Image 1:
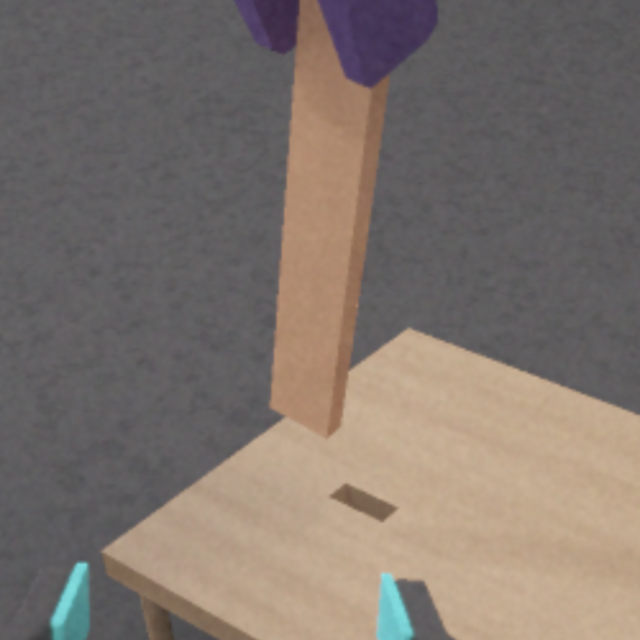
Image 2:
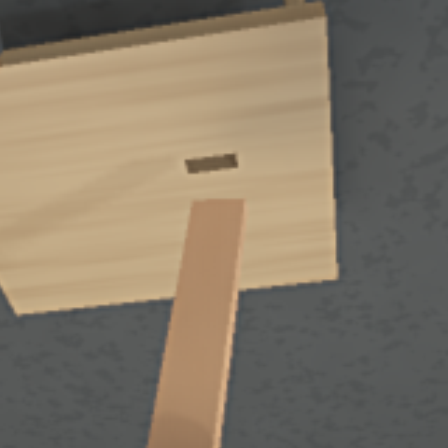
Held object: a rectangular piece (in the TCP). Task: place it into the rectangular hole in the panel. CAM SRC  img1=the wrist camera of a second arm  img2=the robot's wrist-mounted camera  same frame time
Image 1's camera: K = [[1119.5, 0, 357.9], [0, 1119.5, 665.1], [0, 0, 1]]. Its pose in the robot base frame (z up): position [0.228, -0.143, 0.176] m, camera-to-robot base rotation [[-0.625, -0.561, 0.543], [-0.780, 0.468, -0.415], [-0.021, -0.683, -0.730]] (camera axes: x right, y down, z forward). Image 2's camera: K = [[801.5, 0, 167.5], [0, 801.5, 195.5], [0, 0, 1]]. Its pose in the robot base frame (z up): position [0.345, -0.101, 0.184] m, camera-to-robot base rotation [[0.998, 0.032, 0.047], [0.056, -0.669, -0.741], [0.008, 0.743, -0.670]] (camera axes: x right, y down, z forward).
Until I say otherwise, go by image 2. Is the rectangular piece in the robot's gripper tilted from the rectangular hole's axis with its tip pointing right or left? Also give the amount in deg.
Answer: 9.7° right
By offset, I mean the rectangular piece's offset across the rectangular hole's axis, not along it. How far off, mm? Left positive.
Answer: -1.4 mm
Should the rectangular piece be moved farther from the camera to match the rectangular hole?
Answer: Yes
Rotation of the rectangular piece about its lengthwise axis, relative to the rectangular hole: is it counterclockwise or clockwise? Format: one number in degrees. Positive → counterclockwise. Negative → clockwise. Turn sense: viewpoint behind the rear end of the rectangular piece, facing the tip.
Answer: 3.5
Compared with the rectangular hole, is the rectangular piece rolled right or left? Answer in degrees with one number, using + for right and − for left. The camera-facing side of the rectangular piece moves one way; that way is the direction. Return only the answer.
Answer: -3.5
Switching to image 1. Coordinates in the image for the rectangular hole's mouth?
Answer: [363, 502]
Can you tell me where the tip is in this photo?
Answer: [305, 417]
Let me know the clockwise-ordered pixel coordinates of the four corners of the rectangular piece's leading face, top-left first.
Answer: [270, 407], [284, 395], [341, 426], [326, 439]
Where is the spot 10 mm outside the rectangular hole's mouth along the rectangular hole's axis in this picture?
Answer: [362, 461]
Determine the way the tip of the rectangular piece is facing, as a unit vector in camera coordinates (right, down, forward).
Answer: [-0.12, 0.60, 0.79]
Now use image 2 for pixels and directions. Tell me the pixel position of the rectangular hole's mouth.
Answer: [211, 163]
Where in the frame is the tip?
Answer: [220, 205]
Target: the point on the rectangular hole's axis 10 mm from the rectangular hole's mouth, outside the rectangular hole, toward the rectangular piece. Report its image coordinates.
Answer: [213, 191]
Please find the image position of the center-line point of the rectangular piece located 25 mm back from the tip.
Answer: [206, 296]
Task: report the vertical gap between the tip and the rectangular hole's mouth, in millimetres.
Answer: 25.9
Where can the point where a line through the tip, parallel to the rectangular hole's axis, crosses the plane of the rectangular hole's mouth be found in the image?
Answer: [214, 127]
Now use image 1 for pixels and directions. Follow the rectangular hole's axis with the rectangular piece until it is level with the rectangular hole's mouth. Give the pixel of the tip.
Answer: [313, 530]
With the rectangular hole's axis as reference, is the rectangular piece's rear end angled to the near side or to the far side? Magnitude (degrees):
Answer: 5.9° to the near side
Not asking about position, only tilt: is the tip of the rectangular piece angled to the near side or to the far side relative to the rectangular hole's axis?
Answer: Far side
